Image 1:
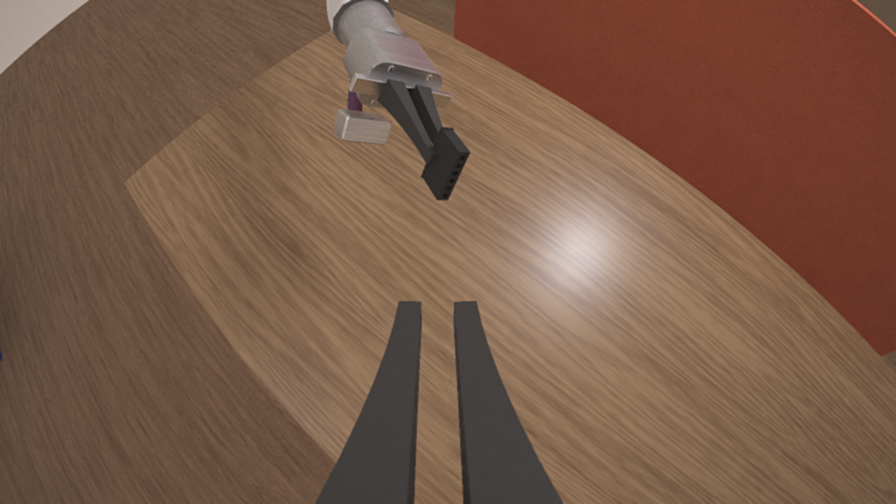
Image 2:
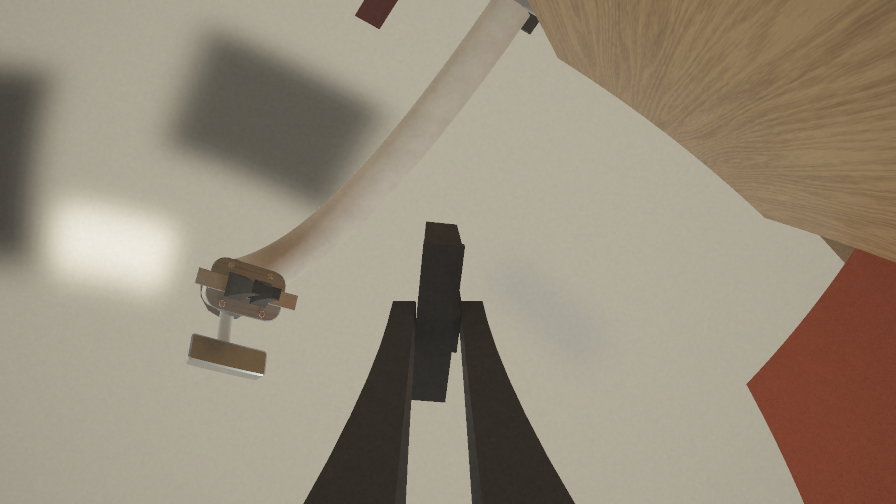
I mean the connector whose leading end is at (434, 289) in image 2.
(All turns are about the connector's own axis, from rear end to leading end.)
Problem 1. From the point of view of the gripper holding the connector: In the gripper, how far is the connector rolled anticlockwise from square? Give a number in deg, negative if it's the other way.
-6
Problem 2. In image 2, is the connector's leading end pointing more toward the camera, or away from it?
Away
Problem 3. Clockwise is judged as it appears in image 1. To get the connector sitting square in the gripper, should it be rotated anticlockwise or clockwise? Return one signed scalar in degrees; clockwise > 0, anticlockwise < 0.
6
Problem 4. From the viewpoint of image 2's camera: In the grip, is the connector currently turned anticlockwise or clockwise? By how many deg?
Clockwise, 6°
